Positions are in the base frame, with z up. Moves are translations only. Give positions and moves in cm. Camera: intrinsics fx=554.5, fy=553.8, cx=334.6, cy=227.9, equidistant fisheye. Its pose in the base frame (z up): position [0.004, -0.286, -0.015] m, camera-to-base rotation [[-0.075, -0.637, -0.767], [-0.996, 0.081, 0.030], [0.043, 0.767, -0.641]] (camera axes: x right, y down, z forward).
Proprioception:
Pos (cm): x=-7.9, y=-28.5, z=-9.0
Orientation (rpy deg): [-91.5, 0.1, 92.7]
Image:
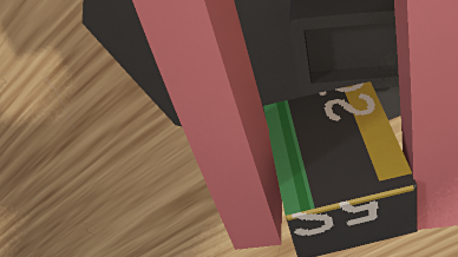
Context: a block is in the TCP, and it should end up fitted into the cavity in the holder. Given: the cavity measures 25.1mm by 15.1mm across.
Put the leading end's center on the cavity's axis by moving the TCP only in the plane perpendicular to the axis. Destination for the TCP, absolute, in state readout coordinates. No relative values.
x=-7.4, y=-29.5, z=-9.0
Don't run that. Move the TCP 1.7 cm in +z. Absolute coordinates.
x=-7.9, y=-28.5, z=-7.3
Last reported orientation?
[-91.5, 0.1, 92.7]
